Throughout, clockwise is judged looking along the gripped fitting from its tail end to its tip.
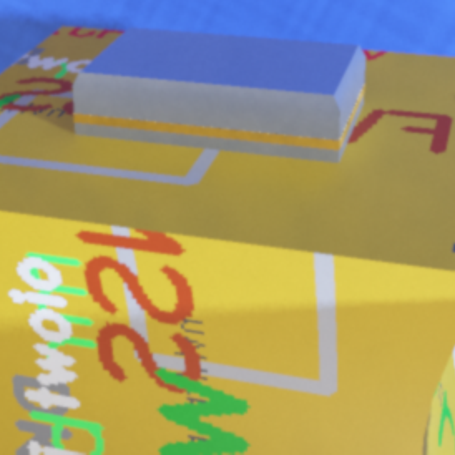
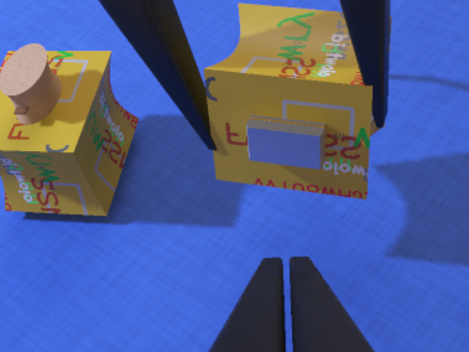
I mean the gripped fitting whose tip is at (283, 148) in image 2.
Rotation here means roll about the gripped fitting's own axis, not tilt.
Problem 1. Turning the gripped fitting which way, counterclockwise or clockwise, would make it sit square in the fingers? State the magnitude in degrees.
Clockwise, 17 degrees
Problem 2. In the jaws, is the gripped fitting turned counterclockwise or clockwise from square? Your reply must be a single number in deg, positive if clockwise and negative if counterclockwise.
-17
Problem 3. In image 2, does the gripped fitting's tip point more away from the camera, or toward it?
Toward
